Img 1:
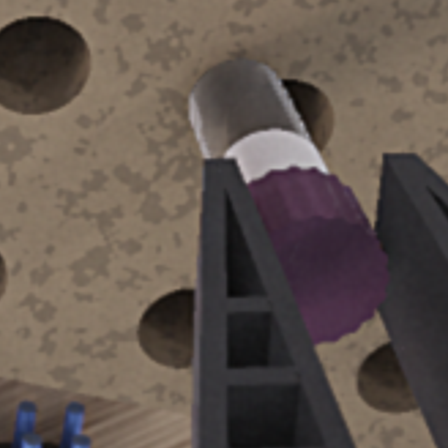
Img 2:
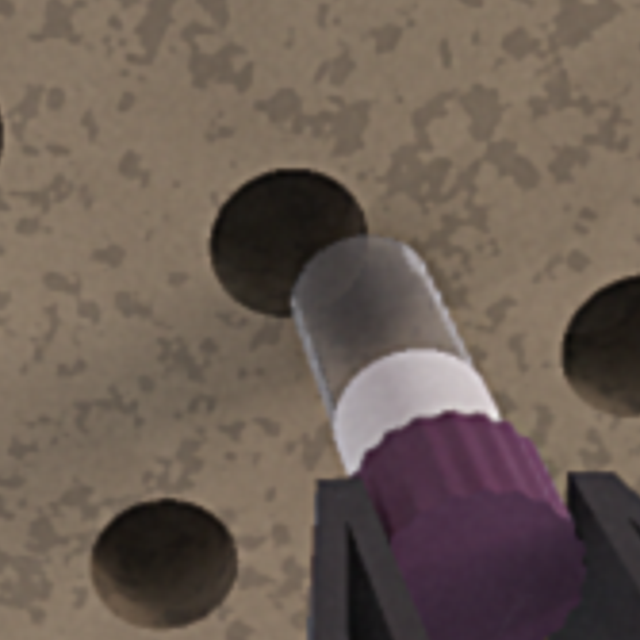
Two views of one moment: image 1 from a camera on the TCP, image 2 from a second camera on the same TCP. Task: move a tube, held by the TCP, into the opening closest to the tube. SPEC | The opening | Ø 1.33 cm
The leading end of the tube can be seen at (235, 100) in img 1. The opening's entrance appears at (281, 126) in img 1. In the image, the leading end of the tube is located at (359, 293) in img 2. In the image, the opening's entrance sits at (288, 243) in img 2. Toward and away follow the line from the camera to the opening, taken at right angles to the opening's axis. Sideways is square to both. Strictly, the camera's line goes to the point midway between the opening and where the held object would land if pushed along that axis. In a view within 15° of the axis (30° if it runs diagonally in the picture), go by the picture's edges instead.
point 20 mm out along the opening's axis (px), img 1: (323, 217)
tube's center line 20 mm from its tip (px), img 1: (268, 175)
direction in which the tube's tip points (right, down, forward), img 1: [-0.03, -0.42, 0.91]
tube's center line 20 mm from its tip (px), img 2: (409, 412)
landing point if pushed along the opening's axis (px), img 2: (358, 290)
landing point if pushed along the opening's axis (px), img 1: (234, 98)
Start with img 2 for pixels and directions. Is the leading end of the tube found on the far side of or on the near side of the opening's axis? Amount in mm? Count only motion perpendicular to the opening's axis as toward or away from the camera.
6.3 mm to the far side
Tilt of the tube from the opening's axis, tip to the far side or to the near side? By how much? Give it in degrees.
6 deg to the near side
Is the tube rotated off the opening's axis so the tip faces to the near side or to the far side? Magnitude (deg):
6 deg to the near side
